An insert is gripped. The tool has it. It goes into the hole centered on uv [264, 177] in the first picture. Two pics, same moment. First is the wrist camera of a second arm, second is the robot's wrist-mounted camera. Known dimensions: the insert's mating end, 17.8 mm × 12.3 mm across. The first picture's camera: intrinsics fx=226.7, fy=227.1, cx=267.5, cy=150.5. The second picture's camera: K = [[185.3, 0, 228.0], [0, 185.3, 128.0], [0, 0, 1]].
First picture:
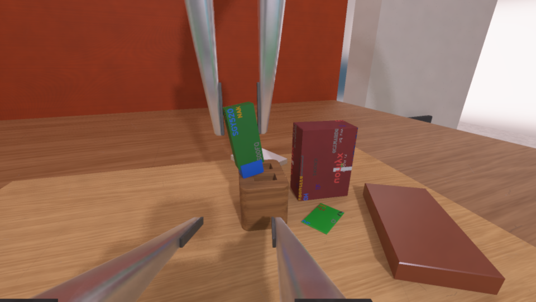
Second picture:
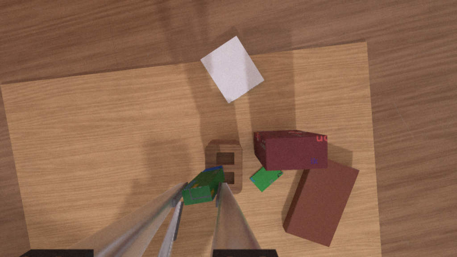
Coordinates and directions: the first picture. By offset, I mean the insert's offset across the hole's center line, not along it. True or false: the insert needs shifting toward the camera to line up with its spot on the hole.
True
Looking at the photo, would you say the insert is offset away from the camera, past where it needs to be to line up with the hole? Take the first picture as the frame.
Yes
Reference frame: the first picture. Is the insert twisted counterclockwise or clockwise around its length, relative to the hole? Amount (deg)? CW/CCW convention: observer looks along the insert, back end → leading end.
counterclockwise, 14°
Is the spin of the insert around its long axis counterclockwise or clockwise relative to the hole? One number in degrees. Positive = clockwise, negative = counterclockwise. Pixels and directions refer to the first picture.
-14
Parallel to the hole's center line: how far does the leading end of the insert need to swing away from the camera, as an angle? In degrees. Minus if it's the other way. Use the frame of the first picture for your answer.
-1
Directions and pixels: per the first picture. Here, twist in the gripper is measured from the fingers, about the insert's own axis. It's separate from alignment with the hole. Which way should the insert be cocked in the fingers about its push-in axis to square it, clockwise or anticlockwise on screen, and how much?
clockwise, 13°
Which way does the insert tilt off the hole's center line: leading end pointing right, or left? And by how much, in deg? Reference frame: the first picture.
right, 9°
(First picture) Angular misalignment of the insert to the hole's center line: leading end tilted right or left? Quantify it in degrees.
right, 9°
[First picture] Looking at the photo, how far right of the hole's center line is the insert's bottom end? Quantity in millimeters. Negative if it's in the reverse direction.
-10.6
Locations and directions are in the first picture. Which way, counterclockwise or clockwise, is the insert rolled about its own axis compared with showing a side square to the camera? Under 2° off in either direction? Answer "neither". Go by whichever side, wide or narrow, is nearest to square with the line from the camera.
counterclockwise
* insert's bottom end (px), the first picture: (251, 172)
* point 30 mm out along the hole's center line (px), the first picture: (264, 141)
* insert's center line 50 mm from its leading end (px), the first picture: (238, 112)
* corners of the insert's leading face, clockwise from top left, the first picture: (239, 173), (258, 166), (263, 172), (243, 178)
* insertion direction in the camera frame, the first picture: [-0.01, 0.93, 0.36]
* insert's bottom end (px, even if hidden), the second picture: (215, 172)
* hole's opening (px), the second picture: (225, 178)
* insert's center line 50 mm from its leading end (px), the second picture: (199, 192)
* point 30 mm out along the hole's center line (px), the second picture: (224, 189)
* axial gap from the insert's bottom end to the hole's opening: 1.7 mm
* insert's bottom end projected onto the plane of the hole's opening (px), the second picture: (215, 172)
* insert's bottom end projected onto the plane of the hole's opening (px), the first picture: (251, 174)
